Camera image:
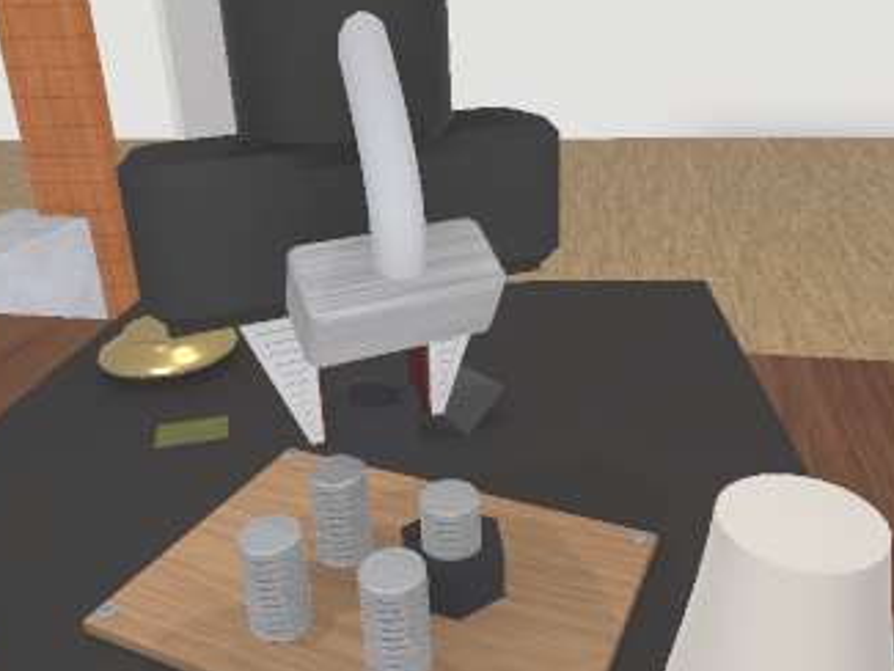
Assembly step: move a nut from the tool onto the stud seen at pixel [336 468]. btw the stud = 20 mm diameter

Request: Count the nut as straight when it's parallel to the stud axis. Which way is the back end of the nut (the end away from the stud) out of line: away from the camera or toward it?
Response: Away from the camera

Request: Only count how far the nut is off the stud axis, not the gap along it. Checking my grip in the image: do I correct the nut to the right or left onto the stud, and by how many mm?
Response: Left, 12 mm

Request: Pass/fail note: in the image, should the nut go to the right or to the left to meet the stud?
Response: To the left

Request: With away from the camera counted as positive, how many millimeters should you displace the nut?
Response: -11 mm

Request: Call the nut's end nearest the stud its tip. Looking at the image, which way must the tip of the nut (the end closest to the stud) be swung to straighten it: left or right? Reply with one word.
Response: right

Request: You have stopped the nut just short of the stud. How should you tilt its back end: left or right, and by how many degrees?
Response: Left, 10°

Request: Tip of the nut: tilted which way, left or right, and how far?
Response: 10° to the left
